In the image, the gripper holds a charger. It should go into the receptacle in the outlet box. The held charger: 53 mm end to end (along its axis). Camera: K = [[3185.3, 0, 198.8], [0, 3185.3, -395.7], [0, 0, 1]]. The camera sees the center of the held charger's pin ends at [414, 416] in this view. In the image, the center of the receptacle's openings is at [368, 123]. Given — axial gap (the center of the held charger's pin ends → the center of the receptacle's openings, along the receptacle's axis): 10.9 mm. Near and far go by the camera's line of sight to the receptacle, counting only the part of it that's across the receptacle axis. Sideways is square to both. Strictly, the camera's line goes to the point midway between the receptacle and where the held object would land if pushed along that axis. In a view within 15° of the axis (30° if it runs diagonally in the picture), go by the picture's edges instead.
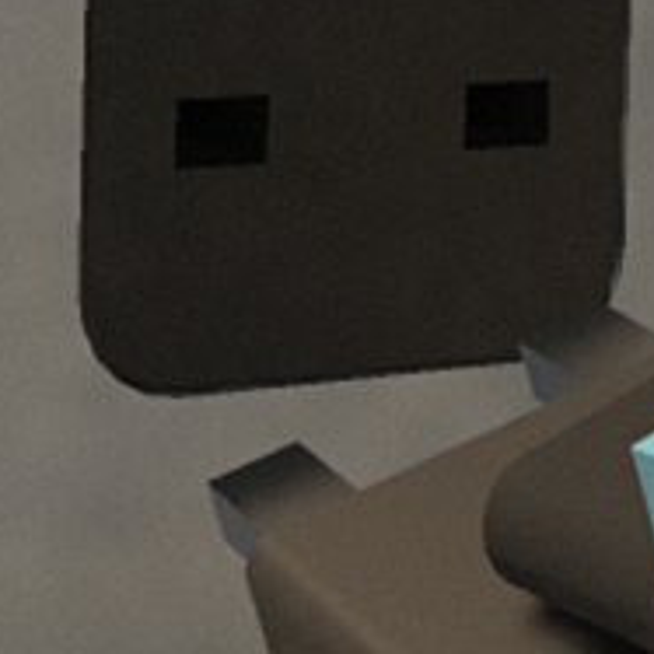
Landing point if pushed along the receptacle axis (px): [326, 378]
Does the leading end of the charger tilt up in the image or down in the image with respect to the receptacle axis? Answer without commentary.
Up
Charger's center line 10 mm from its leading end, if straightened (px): [502, 454]
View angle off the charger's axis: 30°
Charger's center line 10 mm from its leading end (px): [482, 465]
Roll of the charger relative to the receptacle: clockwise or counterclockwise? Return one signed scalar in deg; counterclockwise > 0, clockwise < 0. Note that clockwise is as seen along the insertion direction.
20
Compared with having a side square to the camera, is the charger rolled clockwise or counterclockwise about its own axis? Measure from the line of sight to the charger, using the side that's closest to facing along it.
Clockwise
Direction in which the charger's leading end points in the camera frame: [-0.35, -0.06, 0.94]
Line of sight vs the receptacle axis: 32°
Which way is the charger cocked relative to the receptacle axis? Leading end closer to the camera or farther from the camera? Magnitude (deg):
Farther, 6°
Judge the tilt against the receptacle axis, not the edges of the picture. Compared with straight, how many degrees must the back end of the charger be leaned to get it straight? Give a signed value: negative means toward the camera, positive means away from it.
+6°
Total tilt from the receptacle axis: 8°
